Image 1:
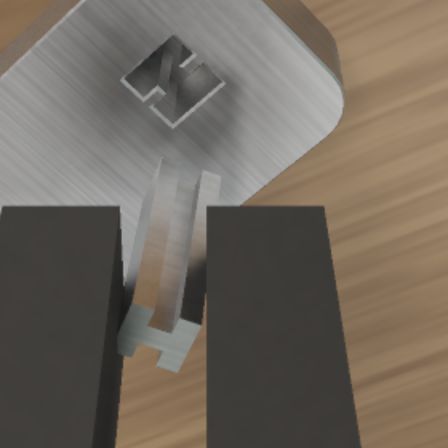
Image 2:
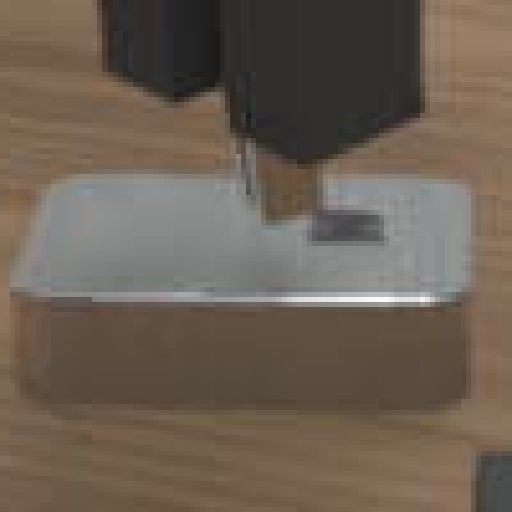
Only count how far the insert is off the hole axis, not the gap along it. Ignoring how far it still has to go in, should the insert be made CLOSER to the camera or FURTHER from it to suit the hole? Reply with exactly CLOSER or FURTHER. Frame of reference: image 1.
CLOSER

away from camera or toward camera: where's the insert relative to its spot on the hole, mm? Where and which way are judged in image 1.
away from camera, 11.3 mm

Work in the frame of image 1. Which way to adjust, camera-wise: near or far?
Near.

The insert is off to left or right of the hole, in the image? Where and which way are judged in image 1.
Right

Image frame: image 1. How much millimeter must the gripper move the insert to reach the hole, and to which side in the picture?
2.8 mm to the left

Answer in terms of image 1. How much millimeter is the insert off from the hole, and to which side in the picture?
2.8 mm to the right

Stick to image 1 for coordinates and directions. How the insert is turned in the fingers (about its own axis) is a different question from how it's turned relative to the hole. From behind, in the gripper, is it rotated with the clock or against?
with

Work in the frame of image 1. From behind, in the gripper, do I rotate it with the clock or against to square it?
against

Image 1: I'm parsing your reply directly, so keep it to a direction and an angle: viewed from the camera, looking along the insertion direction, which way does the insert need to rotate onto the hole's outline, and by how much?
clockwise 25.2°

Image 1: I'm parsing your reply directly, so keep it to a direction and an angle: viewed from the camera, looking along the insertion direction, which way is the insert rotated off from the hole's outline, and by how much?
counterclockwise 25.2°

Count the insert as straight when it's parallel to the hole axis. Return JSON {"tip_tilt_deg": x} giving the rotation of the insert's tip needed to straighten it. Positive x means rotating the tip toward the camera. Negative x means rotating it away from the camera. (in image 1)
{"tip_tilt_deg": -7.0}

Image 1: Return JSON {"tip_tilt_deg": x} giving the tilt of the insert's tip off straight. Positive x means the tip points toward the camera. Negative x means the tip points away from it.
{"tip_tilt_deg": 7.0}

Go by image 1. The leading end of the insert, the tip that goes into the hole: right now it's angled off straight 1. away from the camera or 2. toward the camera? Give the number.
2

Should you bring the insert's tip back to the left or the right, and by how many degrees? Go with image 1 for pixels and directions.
The left, 2.1°

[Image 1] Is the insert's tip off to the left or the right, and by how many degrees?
The right, 2.1°

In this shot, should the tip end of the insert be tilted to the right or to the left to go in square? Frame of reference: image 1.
It should be tilted to the left.
